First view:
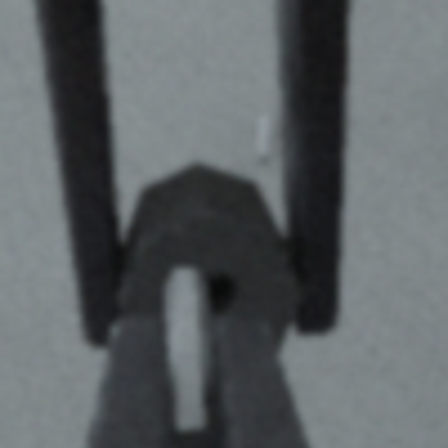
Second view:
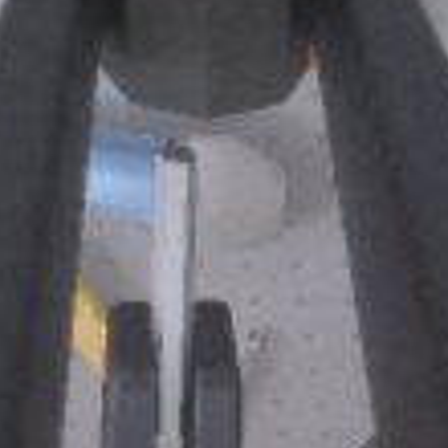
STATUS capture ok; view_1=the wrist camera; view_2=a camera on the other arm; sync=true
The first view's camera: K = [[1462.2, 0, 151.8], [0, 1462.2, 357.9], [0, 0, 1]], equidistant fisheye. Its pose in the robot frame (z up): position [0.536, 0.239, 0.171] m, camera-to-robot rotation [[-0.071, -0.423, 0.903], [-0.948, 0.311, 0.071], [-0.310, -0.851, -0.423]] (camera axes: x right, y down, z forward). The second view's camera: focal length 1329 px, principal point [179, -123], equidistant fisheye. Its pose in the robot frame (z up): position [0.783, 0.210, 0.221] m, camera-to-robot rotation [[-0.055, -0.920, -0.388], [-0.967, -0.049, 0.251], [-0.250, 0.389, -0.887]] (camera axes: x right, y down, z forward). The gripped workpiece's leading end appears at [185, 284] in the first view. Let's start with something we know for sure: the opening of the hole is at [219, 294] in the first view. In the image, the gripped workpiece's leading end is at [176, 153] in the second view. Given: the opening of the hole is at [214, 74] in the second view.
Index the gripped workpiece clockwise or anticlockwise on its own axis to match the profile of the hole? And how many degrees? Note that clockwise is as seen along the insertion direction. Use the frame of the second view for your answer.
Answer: Hard to tell from this view: somewhere between 10.0° clockwise and 20.0° anticlockwise. I'd look again from closer, or from another side.

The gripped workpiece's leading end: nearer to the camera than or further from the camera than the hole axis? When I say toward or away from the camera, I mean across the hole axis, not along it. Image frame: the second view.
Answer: nearer

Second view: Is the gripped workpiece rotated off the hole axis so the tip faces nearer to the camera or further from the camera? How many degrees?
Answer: 2.8° nearer

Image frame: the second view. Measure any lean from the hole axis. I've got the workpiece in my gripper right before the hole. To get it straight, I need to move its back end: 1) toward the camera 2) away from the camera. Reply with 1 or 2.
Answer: 1
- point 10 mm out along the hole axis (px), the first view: [223, 320]
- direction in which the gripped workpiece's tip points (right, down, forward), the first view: [0.01, -0.40, 0.92]
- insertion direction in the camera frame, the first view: [-0.01, -0.35, 0.94]
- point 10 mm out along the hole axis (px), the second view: [213, 151]
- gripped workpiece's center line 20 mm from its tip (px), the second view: [173, 292]
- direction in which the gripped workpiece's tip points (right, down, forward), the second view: [0.02, -0.93, -0.36]
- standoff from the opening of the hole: 7.8 mm
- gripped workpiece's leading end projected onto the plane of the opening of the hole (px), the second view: [176, 91]
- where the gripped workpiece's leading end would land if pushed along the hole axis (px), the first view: [183, 265]
